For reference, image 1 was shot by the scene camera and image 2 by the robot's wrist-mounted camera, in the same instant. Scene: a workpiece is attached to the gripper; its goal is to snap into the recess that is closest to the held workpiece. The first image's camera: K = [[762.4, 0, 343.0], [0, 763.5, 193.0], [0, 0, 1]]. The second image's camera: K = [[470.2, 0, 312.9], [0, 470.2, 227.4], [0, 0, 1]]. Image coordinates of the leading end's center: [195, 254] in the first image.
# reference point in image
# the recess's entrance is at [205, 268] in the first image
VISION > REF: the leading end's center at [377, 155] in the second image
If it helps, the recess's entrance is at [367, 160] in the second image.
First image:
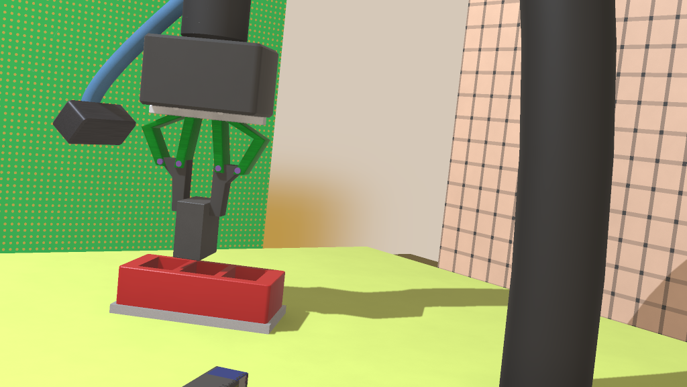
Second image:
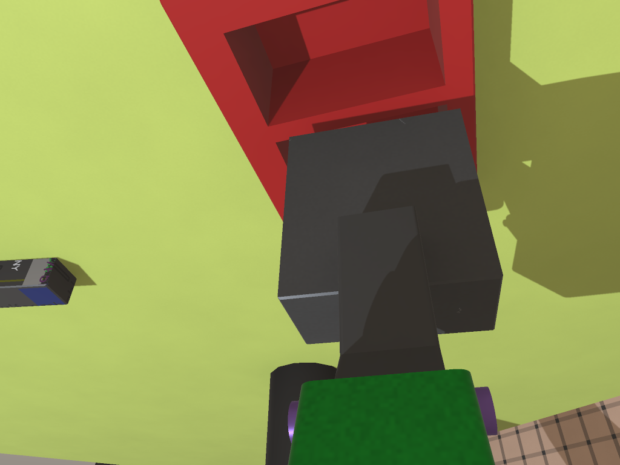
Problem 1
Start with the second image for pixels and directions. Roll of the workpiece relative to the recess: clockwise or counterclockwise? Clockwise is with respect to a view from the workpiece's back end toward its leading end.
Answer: clockwise
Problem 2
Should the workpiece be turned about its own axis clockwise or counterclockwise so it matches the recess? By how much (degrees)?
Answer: counterclockwise, 3°
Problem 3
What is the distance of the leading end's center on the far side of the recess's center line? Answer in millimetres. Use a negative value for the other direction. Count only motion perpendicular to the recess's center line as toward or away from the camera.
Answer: -10.0
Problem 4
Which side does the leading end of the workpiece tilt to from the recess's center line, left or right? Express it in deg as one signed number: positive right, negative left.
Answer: 1
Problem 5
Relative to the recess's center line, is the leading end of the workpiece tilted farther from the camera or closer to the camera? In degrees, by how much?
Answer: 0°
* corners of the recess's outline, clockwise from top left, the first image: [179, 271], [197, 261], [229, 265], [213, 275]
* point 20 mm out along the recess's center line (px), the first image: [207, 242]
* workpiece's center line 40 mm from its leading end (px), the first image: [199, 203]
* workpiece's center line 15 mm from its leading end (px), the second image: [381, 202]
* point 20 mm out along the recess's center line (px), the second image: [373, 218]
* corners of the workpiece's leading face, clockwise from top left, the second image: [289, 135], [460, 107], [459, 172], [310, 193]
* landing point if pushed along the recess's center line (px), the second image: [374, 130]
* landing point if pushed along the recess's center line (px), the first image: [194, 265]
